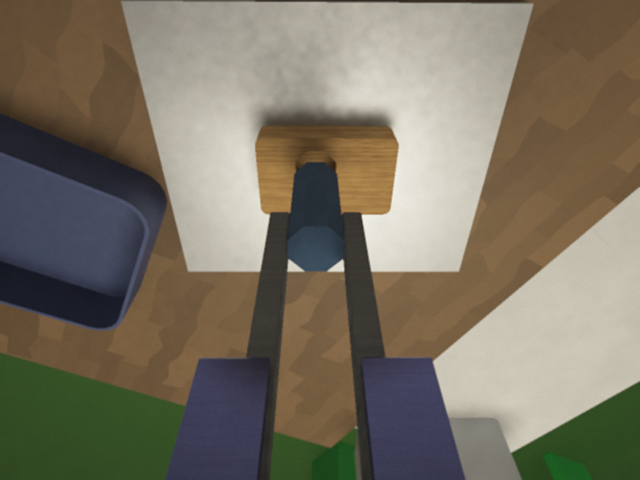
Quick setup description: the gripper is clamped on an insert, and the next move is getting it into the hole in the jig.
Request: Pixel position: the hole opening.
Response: (315, 170)

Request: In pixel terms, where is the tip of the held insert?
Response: (315, 182)

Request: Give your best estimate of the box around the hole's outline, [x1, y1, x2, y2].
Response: [295, 151, 336, 188]

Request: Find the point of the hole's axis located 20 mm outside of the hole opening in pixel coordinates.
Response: (315, 187)

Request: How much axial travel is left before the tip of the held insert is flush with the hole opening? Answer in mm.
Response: 14.0 mm

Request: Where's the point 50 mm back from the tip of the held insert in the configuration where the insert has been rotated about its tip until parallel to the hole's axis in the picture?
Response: (315, 237)

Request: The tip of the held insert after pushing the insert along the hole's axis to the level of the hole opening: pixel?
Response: (315, 170)

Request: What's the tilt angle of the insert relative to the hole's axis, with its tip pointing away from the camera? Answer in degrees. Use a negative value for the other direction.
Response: 0

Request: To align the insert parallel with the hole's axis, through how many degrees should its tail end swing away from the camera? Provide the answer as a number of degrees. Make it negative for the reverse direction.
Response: 0

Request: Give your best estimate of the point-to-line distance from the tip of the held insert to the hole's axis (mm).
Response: 0.1 mm
